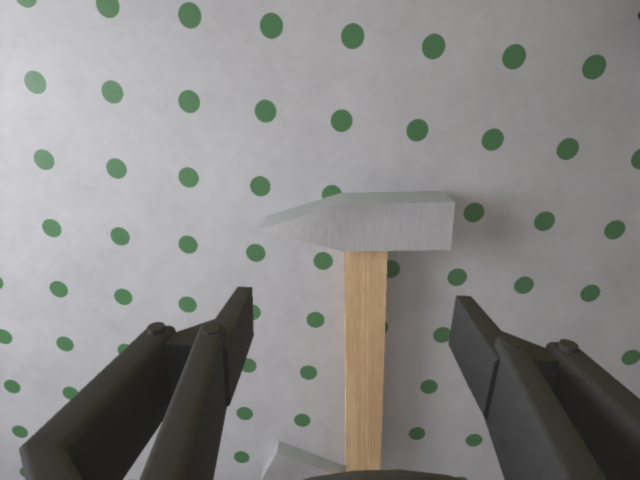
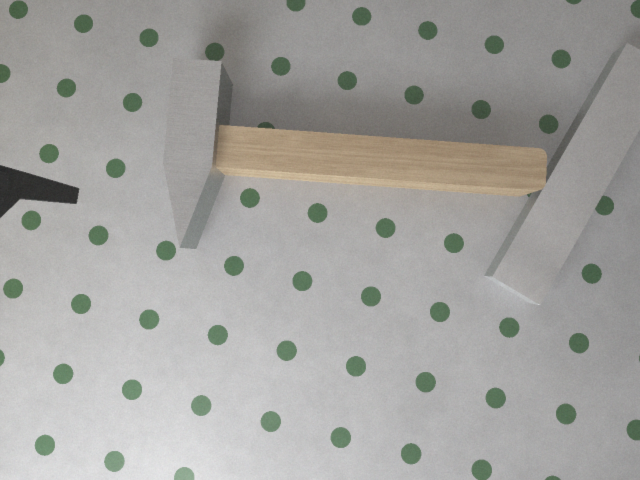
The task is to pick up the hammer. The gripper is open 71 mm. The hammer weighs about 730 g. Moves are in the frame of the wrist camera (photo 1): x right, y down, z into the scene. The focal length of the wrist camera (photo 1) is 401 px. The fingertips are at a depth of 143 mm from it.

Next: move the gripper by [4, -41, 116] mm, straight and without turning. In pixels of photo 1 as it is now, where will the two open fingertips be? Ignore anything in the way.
[288, 216] and [398, 220]

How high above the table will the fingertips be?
13 mm

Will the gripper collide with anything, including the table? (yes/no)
yes

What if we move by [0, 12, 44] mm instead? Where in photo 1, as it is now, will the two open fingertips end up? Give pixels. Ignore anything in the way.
[268, 321] and [421, 327]

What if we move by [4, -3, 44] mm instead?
[278, 290] and [430, 296]

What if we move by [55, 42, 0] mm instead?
[405, 430] and [605, 439]

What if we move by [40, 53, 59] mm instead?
[352, 395] and [493, 402]

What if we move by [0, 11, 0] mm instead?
[253, 342] and [451, 350]

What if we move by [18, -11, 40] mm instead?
[306, 273] and [461, 279]

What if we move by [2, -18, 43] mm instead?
[273, 257] and [426, 263]

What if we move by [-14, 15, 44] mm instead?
[238, 326] and [390, 333]
